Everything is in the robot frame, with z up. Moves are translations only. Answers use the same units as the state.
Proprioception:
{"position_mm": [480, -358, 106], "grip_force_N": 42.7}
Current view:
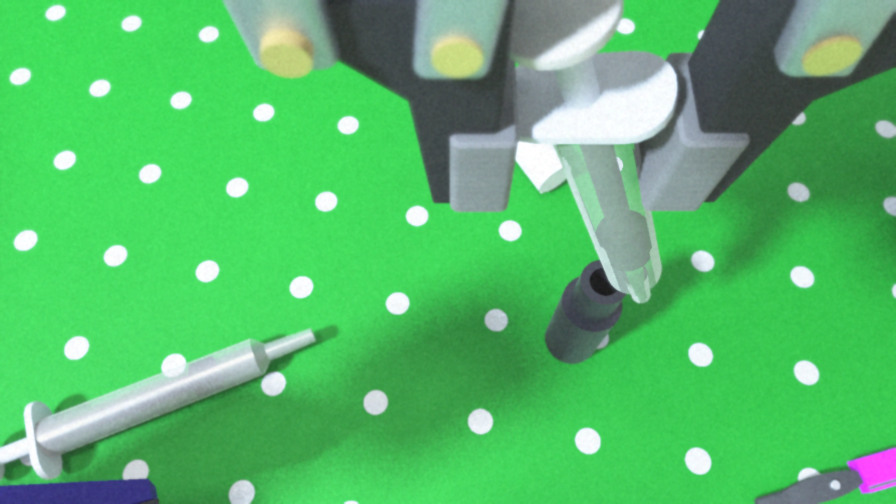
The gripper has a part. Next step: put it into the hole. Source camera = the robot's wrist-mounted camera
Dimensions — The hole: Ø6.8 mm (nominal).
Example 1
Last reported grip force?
42.7 N

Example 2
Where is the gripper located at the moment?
[480, -358, 106]
